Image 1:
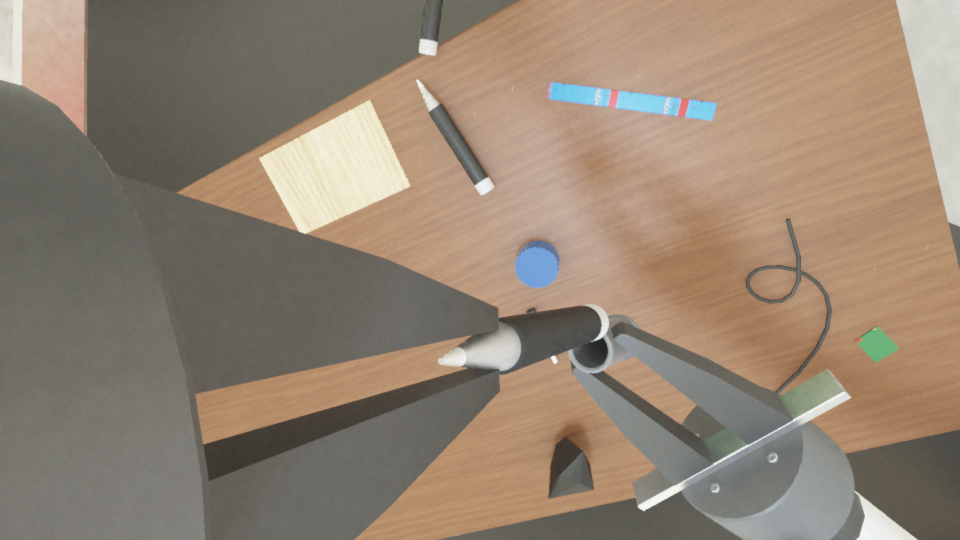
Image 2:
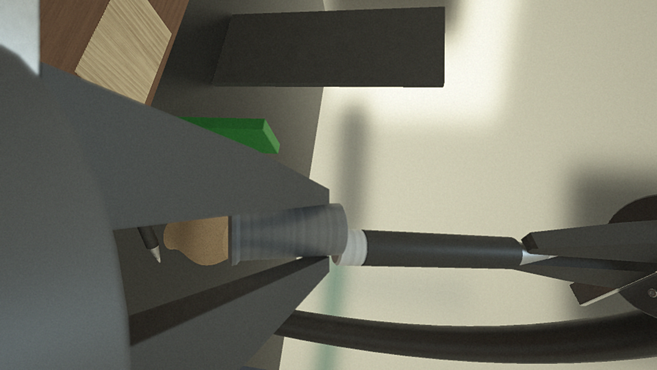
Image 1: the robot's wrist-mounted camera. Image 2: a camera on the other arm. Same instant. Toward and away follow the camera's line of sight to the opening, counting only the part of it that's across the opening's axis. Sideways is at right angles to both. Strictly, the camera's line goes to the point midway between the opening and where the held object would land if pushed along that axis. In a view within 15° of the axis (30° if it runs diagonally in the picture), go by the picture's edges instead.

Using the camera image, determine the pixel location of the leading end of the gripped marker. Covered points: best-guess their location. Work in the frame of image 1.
(591, 322)

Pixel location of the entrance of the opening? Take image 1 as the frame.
(589, 349)

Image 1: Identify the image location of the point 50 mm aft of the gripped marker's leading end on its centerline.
(552, 332)

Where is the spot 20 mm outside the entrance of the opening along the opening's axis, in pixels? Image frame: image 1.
(572, 356)

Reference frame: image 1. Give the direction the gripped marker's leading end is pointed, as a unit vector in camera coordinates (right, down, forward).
[0.48, 0.02, 0.88]

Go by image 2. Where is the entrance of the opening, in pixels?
(339, 228)

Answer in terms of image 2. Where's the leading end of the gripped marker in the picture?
(335, 246)

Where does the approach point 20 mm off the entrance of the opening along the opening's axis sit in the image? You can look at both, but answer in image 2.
(383, 227)

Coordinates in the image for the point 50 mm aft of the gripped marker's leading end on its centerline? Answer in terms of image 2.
(433, 250)

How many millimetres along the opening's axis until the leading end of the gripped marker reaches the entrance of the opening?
0.7 mm

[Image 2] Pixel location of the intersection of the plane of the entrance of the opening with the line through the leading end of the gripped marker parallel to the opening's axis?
(333, 246)

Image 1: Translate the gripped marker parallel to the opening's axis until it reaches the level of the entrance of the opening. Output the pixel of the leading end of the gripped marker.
(591, 322)

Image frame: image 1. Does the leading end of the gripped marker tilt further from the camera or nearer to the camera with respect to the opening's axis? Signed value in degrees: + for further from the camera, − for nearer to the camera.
4.7

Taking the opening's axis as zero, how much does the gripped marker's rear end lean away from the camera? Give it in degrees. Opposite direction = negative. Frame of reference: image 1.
-4.7

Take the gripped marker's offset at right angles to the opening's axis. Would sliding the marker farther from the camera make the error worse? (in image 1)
No

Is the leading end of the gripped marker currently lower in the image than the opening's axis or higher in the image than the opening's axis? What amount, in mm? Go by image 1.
Higher, 11.3 mm

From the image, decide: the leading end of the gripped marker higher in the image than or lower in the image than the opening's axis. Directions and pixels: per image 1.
Higher
